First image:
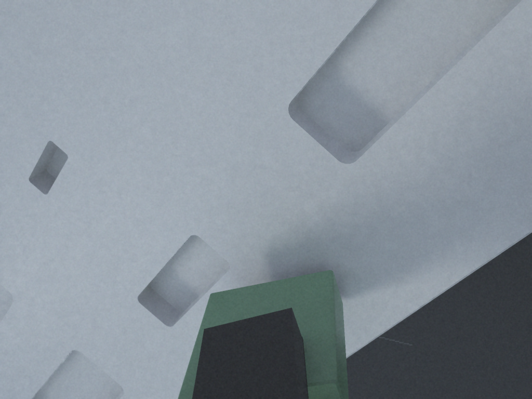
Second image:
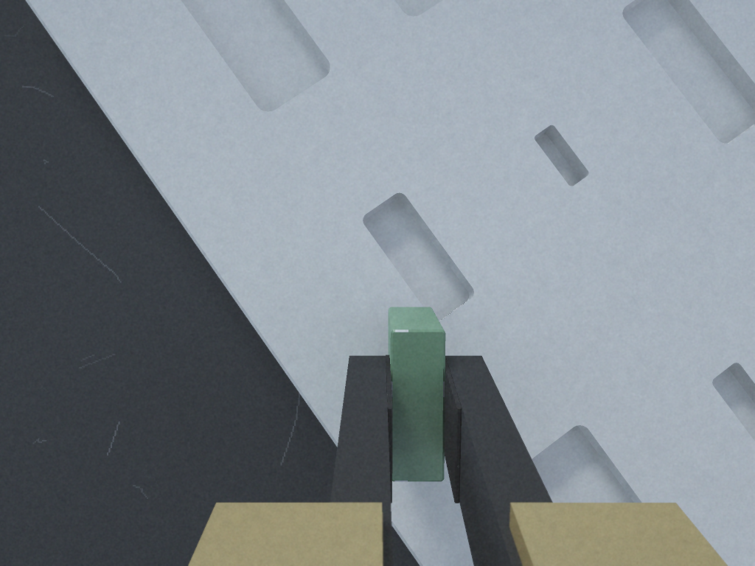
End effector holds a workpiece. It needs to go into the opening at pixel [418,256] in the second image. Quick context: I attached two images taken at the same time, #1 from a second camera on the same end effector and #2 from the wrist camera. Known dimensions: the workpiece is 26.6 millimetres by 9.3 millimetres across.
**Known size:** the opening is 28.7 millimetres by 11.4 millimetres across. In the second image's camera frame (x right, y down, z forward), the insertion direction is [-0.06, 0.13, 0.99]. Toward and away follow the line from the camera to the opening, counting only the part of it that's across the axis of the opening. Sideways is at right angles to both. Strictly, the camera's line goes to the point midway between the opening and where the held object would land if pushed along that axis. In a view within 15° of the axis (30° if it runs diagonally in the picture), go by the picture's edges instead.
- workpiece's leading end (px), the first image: (275, 298)
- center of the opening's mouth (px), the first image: (181, 283)
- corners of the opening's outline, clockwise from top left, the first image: (193, 232), (232, 266), (169, 329), (135, 299)
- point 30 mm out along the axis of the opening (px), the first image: (106, 375)
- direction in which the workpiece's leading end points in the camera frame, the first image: [0.09, -0.44, 0.89]
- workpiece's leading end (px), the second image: (410, 369)
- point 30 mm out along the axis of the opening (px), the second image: (436, 228)
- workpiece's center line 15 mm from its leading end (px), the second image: (413, 386)
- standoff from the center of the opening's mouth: 4 mm
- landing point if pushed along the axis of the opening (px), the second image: (408, 369)
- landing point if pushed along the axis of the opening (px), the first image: (281, 287)
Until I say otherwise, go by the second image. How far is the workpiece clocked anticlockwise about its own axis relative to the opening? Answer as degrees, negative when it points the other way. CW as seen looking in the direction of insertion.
-35
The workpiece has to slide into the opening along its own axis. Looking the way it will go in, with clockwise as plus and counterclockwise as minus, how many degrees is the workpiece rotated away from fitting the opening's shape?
+35°
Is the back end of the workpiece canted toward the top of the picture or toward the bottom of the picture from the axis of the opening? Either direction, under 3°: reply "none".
down
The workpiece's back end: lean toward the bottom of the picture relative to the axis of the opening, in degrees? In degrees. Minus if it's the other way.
13
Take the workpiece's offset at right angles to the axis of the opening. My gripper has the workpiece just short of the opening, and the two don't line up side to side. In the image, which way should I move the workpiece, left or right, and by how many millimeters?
Right, 2 mm
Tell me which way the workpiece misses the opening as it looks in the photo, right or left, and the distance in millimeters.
Left, 2 millimeters
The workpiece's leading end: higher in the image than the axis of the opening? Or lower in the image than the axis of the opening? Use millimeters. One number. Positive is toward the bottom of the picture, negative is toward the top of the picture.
25
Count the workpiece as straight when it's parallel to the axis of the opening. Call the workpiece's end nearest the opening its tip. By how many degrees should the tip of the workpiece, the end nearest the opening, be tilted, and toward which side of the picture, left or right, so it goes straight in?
3° to the left
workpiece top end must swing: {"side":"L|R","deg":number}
{"side":"R","deg":3}
